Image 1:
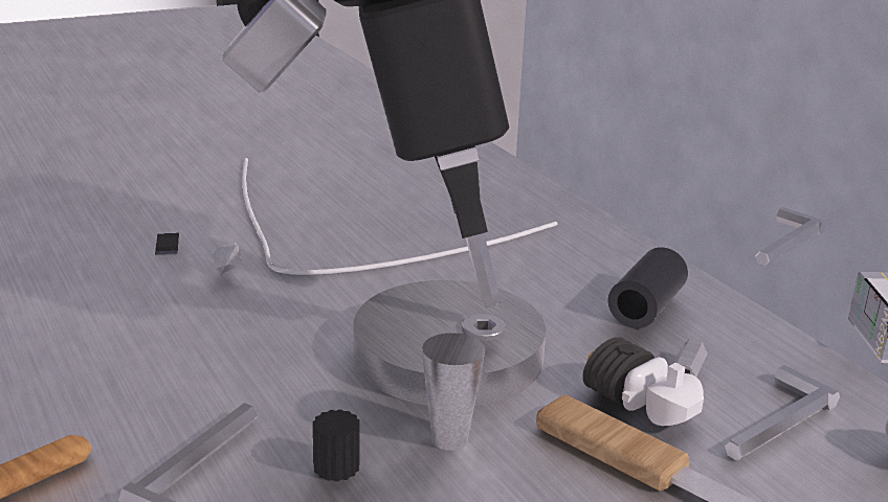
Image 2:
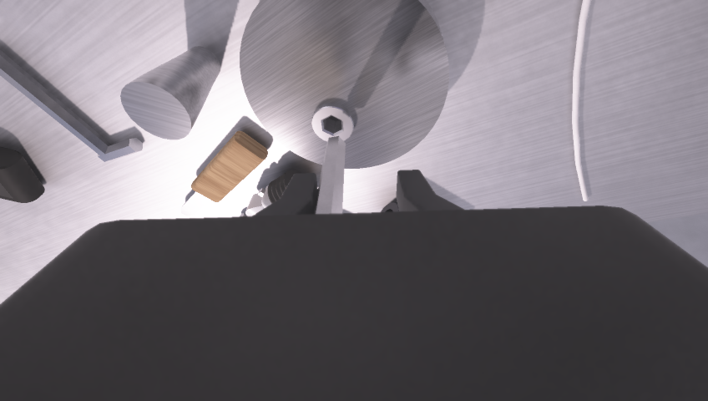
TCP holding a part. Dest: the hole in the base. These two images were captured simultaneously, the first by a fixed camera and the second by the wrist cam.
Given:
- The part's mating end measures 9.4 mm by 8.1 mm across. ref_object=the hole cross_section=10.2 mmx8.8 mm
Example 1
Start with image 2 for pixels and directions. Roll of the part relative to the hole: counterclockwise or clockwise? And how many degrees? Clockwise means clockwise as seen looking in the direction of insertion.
clockwise, 21.3°

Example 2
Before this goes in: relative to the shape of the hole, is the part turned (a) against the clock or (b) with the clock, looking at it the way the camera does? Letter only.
b
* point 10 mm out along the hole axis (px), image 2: [329, 138]
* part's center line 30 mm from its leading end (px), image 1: [477, 245]
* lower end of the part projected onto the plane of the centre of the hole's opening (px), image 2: [338, 132]

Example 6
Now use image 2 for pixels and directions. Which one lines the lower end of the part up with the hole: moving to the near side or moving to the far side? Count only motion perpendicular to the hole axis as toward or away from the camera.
near side

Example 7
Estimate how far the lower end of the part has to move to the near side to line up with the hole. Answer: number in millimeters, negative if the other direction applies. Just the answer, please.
2.7

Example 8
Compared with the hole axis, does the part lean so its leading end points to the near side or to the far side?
far side
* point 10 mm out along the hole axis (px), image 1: [485, 305]
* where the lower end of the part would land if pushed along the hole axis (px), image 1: [490, 321]
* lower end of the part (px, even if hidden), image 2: [335, 144]

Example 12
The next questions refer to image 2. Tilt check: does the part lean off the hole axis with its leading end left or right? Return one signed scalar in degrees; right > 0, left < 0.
-1.5

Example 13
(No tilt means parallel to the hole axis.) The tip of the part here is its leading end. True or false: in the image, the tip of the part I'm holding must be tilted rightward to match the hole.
True
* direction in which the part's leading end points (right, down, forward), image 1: [0.24, 0.91, 0.35]
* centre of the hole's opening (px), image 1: [484, 324]
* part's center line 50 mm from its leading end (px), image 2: [328, 203]
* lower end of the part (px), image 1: [491, 303]
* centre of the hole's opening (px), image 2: [332, 125]

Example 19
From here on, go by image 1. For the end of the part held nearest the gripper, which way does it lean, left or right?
left

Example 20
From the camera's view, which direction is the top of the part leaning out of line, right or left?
Left
